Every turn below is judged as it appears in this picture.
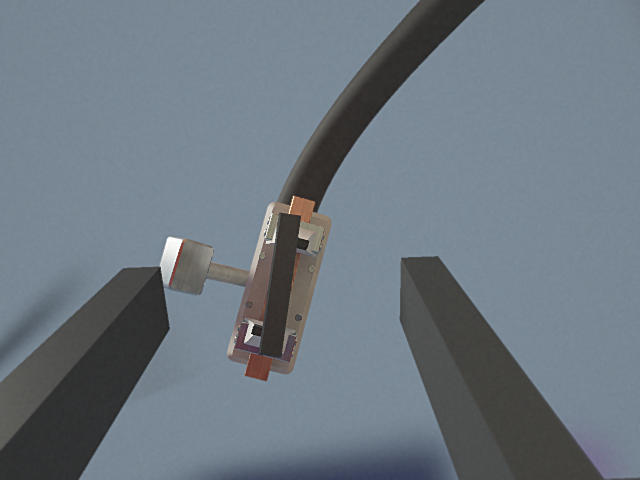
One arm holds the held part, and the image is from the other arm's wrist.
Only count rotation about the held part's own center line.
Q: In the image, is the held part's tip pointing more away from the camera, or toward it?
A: Toward
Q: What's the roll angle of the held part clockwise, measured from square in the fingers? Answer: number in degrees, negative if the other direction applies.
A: -7
